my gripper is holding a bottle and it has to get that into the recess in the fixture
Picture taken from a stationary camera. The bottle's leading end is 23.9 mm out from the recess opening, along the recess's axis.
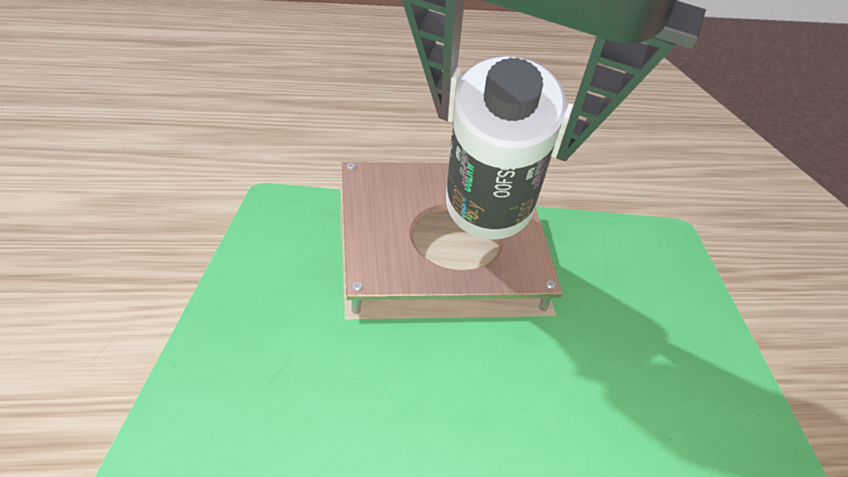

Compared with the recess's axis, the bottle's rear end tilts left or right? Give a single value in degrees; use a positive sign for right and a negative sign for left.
-1
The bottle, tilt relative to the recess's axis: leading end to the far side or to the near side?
far side
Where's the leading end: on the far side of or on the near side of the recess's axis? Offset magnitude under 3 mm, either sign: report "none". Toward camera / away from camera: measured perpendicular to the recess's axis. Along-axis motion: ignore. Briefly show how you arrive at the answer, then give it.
Leading end at (490, 200), recess at (456, 235)
Gap along the axis ≈ 23.9 mm
Pushed straight in, it lands at (483, 233)
Its miss has a component of 7.6 px to the far side
Scale that way ≈ 1.23 px/mm
Offset = 7.6 / 1.23 = 6.2 mm
Answer: far side
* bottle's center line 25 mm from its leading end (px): (495, 177)
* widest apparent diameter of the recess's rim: 88 px
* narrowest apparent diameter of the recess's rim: 60 px
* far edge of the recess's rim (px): (463, 207)
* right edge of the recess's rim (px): (500, 244)
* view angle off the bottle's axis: 29°
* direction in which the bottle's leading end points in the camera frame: [-0.02, 0.43, 0.90]
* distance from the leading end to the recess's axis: 15.5 mm
